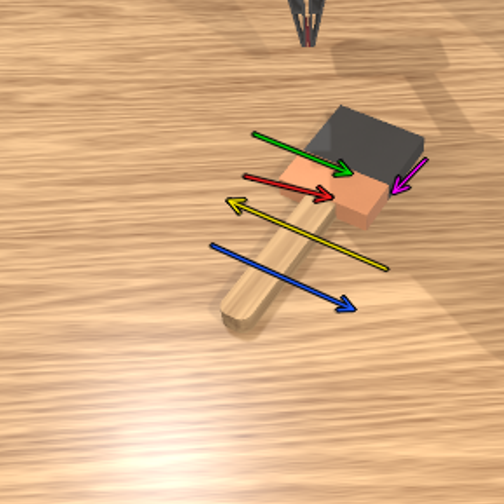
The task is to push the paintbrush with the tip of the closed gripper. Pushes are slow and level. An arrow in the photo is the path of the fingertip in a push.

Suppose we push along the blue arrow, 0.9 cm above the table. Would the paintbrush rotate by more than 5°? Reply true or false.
true

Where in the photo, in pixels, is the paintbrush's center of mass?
(328, 196)

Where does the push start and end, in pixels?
From (212, 245) to (353, 309)
